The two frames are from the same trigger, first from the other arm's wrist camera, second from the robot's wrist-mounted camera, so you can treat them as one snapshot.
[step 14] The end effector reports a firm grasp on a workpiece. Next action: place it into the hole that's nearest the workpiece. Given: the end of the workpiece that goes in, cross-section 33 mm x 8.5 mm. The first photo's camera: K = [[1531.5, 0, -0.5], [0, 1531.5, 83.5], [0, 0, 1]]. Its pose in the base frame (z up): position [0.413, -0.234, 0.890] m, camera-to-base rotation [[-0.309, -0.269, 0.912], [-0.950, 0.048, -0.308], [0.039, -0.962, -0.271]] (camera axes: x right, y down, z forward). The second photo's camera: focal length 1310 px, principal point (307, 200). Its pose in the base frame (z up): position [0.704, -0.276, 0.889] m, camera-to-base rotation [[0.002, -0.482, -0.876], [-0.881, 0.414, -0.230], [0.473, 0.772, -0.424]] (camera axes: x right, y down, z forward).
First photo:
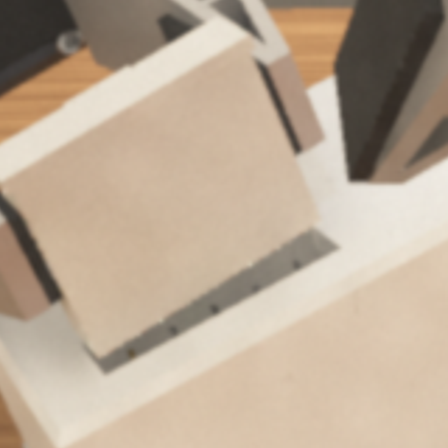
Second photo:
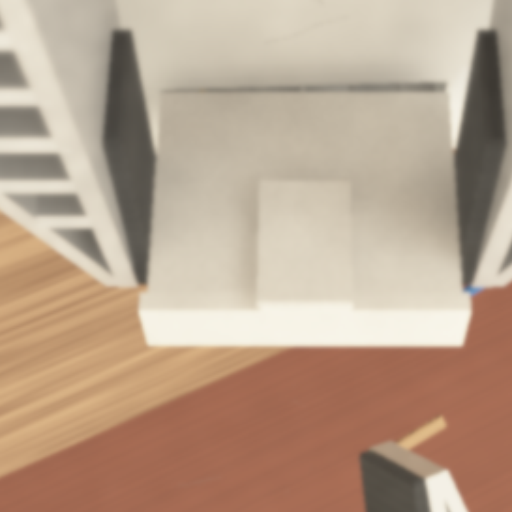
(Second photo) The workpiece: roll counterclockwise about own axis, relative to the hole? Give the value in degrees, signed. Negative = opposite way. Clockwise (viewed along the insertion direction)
2

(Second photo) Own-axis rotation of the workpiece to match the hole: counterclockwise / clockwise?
clockwise

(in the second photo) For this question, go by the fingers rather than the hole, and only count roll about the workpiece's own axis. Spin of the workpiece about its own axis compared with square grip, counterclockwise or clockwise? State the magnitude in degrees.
0 degrees

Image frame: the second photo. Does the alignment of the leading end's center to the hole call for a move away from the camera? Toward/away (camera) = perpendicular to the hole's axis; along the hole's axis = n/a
yes

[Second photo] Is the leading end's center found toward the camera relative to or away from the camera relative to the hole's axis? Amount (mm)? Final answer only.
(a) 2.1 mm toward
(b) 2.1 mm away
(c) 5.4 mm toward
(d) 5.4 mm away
a

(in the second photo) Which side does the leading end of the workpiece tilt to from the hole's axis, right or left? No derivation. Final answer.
right

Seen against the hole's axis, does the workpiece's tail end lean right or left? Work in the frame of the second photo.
left

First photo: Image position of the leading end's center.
(198, 277)

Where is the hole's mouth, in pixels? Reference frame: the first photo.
(209, 296)

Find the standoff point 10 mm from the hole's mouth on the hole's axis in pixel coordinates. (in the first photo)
(183, 230)

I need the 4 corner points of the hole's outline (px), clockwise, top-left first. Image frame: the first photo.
(80, 343), (307, 222), (342, 248), (104, 375)

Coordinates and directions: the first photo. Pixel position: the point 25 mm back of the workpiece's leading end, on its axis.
(121, 114)

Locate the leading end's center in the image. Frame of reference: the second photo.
(305, 110)

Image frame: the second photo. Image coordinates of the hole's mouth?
(303, 107)

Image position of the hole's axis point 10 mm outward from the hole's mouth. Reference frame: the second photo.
(308, 180)

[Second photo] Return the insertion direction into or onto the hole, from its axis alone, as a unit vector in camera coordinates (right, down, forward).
[-0.06, -0.87, 0.49]

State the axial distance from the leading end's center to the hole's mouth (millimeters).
1.9 mm

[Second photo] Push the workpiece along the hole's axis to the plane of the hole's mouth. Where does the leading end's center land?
(304, 97)

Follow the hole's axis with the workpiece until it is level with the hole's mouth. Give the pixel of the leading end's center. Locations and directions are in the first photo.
(203, 289)

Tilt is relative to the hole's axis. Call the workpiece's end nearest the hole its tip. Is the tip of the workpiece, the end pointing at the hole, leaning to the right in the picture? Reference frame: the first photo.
Yes

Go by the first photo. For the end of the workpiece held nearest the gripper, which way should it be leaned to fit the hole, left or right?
right
